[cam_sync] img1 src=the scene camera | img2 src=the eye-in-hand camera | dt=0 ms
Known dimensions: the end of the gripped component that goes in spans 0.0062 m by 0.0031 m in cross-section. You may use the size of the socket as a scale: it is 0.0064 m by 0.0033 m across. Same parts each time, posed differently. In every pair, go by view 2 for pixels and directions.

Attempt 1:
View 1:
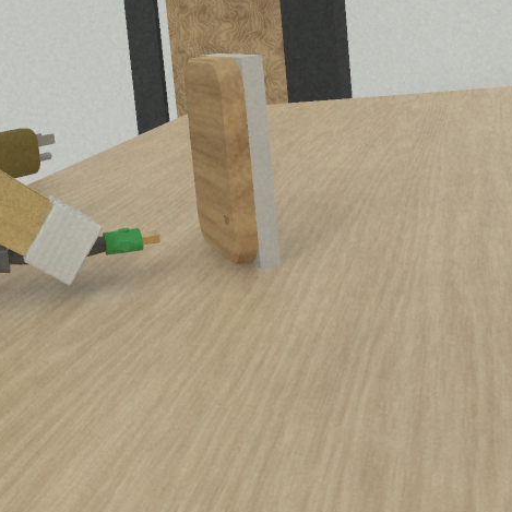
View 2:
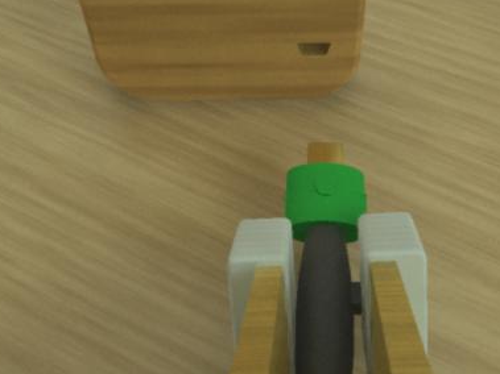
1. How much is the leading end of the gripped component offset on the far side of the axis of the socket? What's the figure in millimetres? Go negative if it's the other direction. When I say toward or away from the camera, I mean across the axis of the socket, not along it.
+1.5
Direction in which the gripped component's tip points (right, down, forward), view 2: [0.04, -0.80, 0.60]
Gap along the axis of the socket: 23.8 mm

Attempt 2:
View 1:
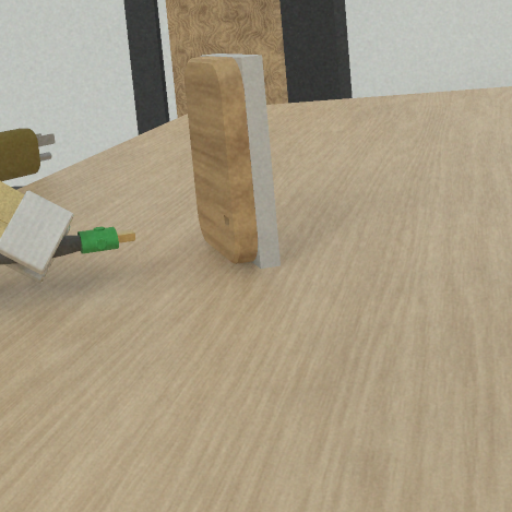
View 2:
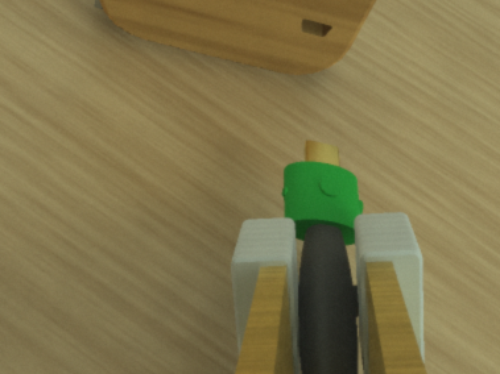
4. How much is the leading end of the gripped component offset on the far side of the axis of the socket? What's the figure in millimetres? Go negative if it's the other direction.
0.0
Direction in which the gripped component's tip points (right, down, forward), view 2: [0.00, -0.79, 0.61]
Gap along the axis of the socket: 31.8 mm

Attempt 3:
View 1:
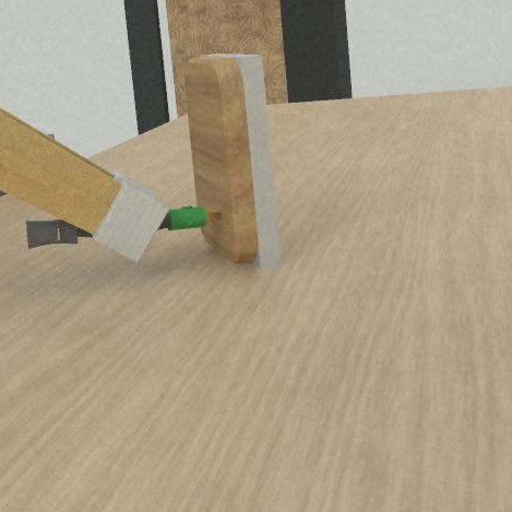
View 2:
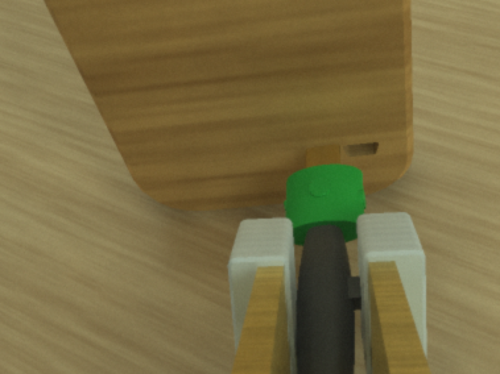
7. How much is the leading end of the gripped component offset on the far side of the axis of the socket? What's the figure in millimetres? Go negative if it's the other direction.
-0.8
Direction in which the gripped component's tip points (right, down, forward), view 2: [0.04, -0.77, 0.64]
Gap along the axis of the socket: 0.5 mm

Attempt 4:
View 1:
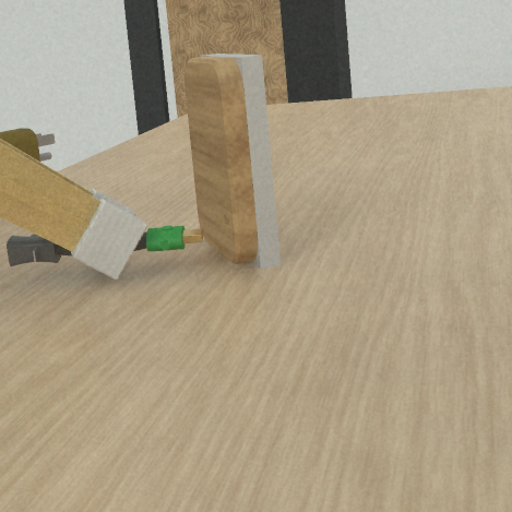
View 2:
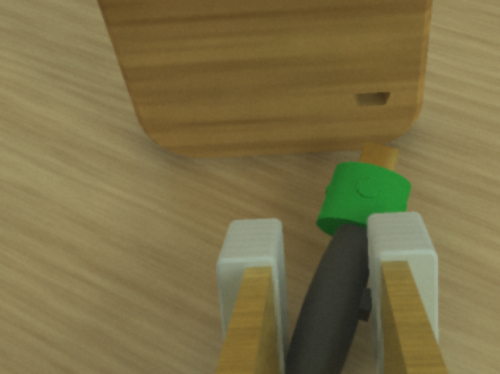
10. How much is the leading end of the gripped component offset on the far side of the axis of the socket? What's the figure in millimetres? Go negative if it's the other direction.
+3.4
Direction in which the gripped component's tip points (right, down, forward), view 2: [0.31, -0.77, 0.55]
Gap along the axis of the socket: 9.2 mm

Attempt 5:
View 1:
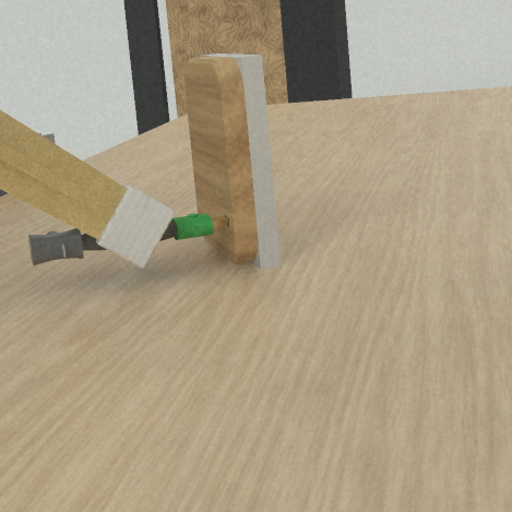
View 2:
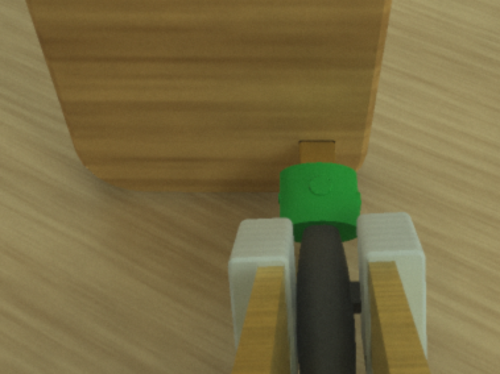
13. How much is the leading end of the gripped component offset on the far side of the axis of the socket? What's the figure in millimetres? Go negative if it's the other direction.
0.0
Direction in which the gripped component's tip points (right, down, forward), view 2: [-0.01, -0.80, 0.60]
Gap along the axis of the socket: 0.2 mm

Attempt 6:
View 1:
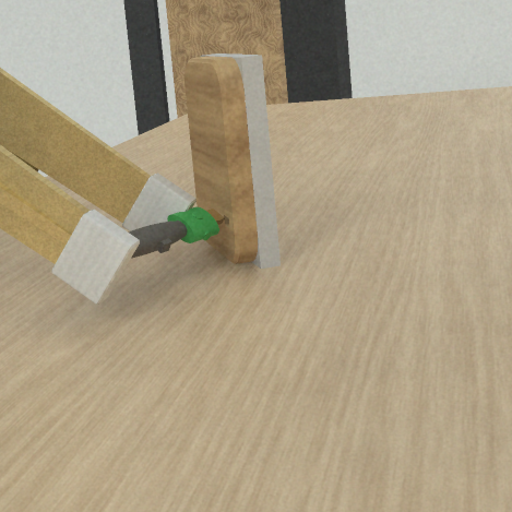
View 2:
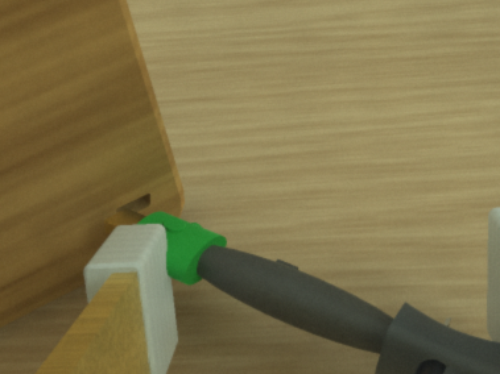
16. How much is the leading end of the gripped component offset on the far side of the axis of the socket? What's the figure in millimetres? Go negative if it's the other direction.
-1.4
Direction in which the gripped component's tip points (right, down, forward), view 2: [-0.88, -0.33, 0.33]
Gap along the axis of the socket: 1.8 mm
